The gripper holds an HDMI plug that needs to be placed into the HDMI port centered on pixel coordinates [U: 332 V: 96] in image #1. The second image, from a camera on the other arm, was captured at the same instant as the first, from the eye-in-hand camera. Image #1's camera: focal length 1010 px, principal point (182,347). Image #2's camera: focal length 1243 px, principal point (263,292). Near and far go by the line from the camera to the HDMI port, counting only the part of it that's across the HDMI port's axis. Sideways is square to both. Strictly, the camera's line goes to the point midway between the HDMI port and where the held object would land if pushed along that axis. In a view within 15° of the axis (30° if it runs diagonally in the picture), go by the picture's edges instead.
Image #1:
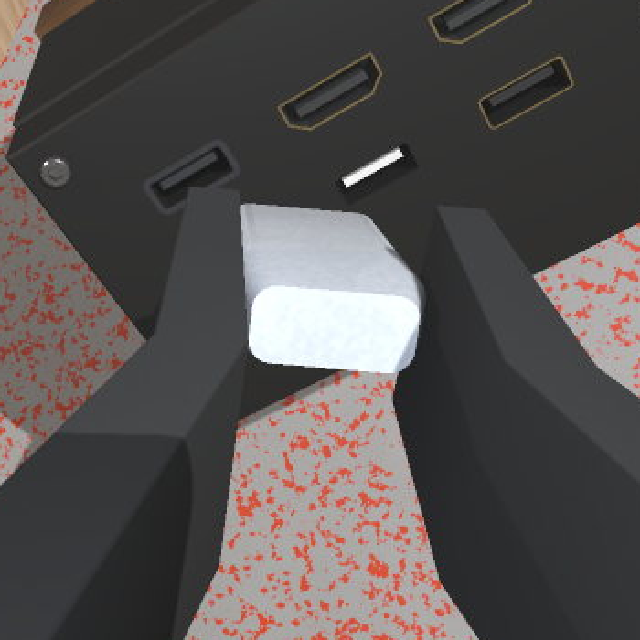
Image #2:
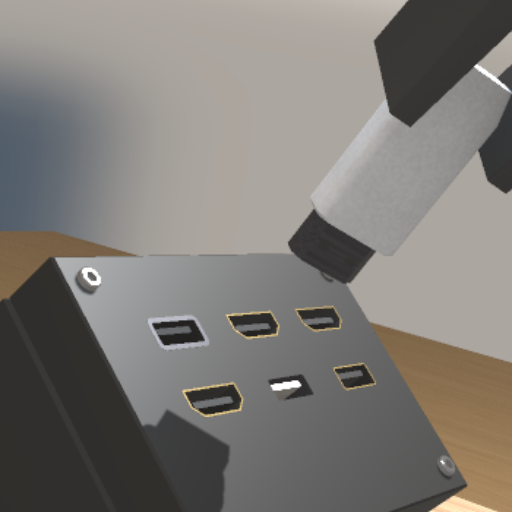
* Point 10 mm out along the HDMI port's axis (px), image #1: (342,121)
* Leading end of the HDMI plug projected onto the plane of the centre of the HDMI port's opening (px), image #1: (275,152)

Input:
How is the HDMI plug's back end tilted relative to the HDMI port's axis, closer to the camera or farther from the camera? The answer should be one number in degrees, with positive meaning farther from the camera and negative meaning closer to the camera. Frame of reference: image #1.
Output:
-15
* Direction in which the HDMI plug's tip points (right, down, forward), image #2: [-0.58, 0.75, 0.31]
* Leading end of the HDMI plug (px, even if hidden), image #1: (293,228)

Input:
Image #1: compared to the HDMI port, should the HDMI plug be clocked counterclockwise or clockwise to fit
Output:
counterclockwise

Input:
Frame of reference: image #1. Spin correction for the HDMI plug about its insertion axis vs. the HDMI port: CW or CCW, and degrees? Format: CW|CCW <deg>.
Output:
CCW 36
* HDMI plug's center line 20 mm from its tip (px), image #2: (387,180)
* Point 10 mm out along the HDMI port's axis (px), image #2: (289,296)
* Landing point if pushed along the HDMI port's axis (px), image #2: (229,342)

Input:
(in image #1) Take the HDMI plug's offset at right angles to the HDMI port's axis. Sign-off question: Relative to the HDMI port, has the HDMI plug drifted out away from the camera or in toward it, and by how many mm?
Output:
Out away from the camera, 5.5 mm

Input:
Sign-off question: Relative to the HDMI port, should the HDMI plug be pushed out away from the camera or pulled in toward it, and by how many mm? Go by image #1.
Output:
In toward the camera, 5.5 mm
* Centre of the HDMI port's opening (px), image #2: (255,325)
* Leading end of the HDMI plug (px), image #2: (319,266)
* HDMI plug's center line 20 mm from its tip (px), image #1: (307,264)

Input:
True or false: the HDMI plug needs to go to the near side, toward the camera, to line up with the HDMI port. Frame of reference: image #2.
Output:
False

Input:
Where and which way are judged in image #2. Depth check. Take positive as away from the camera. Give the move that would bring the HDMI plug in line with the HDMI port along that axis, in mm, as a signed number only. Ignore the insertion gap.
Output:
+11.7

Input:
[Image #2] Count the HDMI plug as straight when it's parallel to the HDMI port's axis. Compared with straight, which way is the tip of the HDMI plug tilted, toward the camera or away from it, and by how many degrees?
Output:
Toward the camera, 11°

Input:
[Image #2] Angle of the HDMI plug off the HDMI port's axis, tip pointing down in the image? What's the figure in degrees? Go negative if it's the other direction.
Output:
11

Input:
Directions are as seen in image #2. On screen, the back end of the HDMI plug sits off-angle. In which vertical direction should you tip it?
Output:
Down
